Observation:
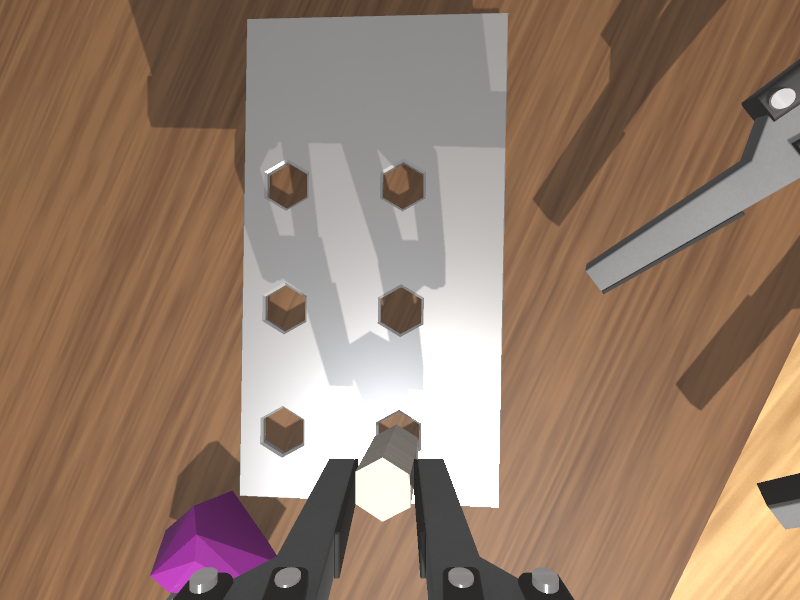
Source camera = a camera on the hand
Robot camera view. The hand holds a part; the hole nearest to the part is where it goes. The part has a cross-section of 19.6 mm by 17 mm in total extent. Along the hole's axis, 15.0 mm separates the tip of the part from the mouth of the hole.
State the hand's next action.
Swing the part's tail end 4 degrees to the right, pivoting on its tip. Then slide it straight in.
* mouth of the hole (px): (398, 436)
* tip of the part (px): (396, 449)
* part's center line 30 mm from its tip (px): (383, 487)
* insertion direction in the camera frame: [0.06, 0.00, 1.00]
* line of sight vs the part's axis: 23 degrees
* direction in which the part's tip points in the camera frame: [0.13, -0.01, 0.99]
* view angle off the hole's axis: 20 degrees
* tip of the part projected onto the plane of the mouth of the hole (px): (398, 436)
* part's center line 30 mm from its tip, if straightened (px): (390, 487)
